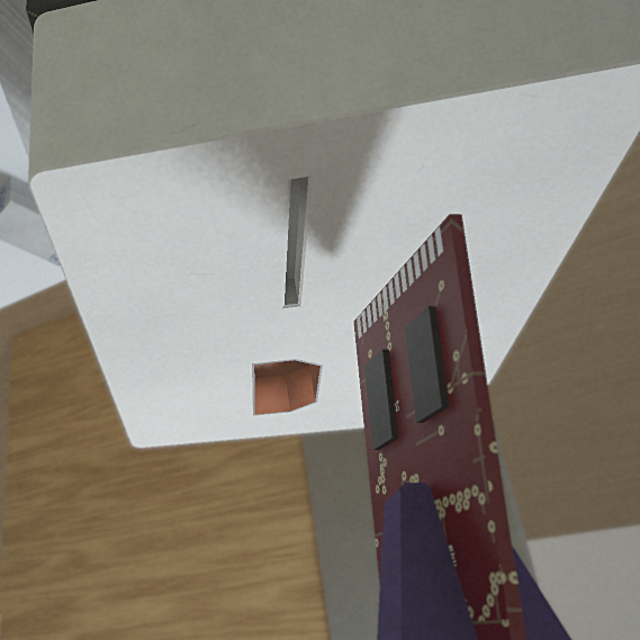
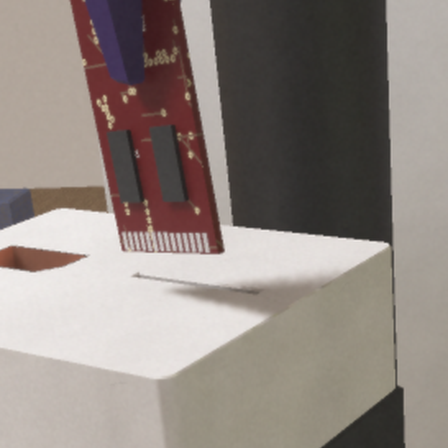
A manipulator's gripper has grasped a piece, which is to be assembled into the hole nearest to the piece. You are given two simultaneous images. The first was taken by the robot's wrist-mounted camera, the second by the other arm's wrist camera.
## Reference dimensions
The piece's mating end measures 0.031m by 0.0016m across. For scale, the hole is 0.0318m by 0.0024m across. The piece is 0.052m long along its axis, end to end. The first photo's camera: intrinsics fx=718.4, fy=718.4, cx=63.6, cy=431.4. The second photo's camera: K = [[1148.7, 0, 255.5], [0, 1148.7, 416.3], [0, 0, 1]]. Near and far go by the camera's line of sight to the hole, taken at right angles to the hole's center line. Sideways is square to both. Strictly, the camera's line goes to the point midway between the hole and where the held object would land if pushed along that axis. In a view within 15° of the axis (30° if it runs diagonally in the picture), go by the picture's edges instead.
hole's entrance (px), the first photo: [295, 250]
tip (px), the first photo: [399, 274]
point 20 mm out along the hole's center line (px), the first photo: [312, 356]
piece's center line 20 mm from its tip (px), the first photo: [415, 404]
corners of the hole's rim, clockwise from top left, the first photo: [291, 181], [309, 178], [298, 305], [284, 307]
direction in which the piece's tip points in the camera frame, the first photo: [0.02, -0.96, 0.28]
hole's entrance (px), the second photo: [195, 282]
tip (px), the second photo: [171, 252]
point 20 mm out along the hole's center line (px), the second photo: [185, 186]
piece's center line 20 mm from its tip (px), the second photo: [150, 146]
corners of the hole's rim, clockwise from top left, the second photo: [132, 276], [139, 272], [262, 289], [255, 293]
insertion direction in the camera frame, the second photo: [0.08, 0.90, 0.42]
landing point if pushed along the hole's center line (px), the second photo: [177, 306]
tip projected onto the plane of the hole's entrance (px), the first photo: [386, 215]

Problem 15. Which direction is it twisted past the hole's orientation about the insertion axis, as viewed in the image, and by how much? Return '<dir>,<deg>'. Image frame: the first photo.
clockwise,14

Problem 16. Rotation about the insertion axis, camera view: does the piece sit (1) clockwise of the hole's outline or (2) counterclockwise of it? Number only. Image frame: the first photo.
1

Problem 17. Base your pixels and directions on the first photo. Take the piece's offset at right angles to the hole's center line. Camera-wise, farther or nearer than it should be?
Nearer

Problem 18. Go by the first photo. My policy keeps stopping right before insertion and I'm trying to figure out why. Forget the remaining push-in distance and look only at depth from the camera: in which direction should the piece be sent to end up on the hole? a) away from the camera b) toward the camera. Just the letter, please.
a

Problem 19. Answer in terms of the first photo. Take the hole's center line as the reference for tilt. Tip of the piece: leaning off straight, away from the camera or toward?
Toward

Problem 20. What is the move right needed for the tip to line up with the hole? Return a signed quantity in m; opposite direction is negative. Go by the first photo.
-0.0138

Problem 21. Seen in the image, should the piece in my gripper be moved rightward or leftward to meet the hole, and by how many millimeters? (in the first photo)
Leftward, 13.8 mm

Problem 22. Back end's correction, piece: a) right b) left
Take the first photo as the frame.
a

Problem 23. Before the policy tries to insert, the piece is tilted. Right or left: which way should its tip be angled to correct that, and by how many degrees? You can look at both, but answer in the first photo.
Left, 5 degrees
